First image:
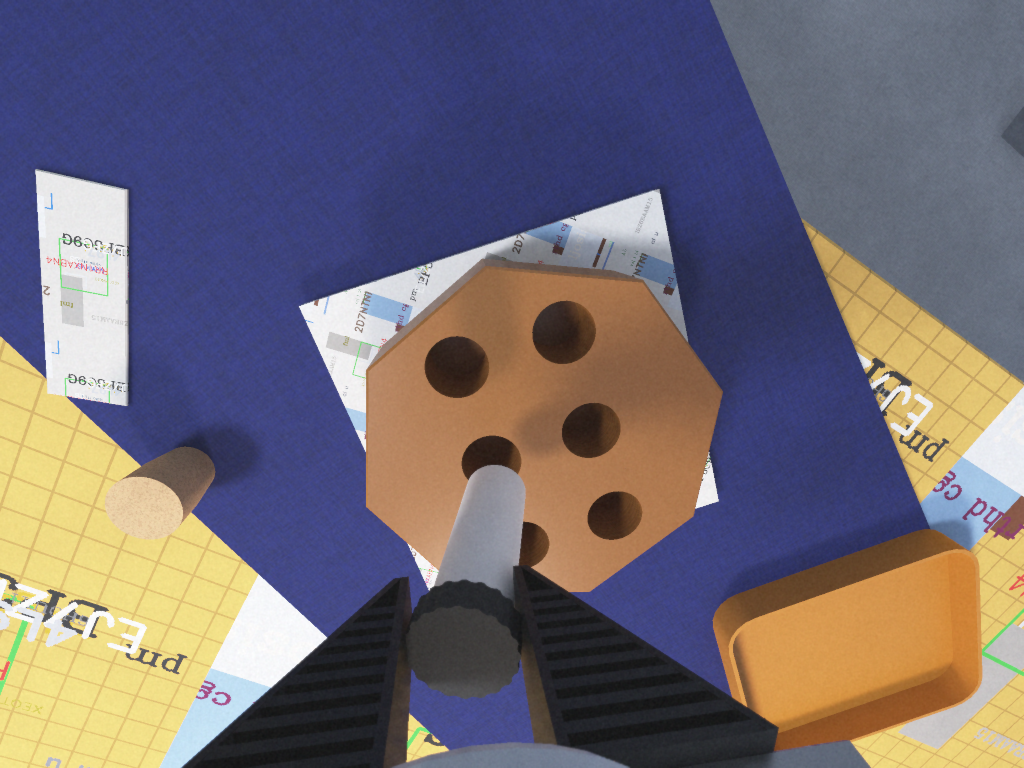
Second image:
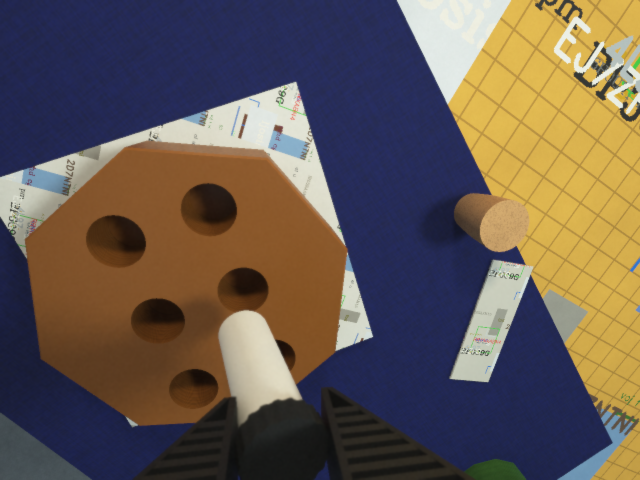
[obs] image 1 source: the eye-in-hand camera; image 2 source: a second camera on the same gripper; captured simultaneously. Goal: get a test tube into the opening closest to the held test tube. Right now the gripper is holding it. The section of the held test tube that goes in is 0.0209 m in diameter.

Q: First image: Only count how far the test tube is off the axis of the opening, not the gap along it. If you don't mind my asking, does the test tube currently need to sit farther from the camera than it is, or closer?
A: farther

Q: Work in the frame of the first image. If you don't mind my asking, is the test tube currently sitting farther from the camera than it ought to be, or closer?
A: closer

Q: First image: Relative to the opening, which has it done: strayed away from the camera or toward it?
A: toward

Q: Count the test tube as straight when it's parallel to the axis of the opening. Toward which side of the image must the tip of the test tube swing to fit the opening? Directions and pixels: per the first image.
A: Left

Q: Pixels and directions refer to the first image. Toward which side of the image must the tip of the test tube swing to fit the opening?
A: Left

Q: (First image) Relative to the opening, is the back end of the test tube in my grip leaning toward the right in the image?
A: No
